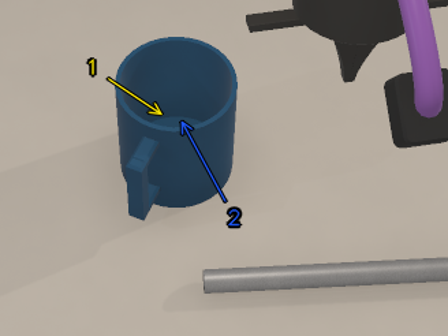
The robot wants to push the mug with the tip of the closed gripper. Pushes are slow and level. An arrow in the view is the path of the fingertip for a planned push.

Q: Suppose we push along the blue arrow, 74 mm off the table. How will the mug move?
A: It slides along with almost no turn.

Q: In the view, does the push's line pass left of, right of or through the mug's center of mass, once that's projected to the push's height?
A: Through it

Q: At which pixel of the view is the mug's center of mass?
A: [173, 135]

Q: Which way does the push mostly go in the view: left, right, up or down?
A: up
